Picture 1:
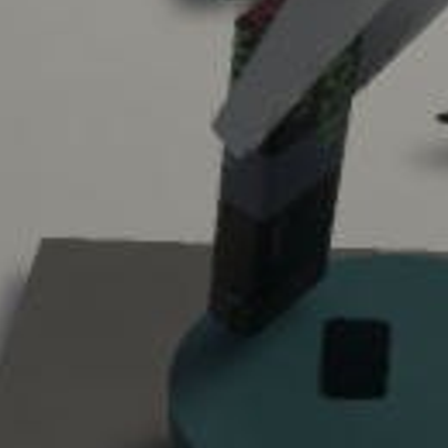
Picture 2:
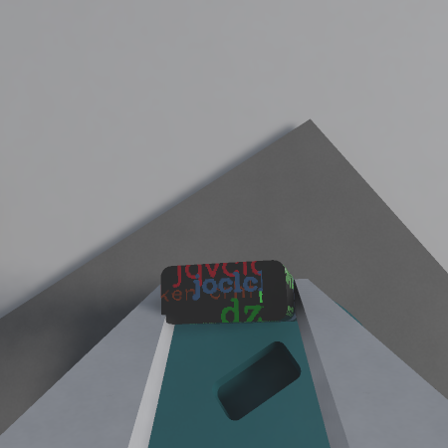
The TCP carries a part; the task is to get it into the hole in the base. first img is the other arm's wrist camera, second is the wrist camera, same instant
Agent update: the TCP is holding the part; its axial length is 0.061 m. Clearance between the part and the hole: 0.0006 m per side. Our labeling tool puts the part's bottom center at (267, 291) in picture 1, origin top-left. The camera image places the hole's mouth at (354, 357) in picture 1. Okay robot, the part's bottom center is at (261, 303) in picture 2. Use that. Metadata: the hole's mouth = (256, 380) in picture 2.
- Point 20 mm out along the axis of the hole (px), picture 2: (252, 371)
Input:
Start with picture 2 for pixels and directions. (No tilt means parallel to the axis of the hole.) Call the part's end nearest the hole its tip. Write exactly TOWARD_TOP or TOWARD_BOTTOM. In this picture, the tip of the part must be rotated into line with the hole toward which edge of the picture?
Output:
TOWARD_BOTTOM
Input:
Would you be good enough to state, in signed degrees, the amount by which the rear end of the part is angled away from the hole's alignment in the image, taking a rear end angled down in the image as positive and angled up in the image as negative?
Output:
+11°
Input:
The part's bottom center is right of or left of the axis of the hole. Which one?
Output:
Right
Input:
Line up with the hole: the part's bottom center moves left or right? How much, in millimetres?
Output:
Left, 2 mm
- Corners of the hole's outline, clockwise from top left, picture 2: (208, 386), (279, 337), (304, 373), (232, 424)
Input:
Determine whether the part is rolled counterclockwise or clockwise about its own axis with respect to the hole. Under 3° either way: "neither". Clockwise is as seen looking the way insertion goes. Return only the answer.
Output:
Clockwise
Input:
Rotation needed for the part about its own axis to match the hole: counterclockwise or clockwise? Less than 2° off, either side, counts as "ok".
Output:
Counterclockwise
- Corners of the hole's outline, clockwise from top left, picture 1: (324, 317), (392, 319), (386, 401), (314, 398)
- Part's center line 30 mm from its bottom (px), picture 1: (283, 160)
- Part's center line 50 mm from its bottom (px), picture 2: (232, 295)
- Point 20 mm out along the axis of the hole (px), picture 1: (355, 257)
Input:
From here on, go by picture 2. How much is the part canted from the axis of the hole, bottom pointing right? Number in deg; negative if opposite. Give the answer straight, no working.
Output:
5
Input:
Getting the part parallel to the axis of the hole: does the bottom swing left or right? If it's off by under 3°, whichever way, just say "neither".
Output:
Left
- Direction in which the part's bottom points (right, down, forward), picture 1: [-0.10, 0.71, 0.70]
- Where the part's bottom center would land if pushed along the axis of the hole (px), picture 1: (267, 312)
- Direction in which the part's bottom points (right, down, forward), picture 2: [0.21, 0.19, 0.96]
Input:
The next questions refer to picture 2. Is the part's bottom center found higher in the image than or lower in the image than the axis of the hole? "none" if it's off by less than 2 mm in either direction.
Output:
Higher
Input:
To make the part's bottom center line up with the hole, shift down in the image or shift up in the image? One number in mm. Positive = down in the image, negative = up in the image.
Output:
20
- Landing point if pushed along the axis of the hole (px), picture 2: (261, 306)
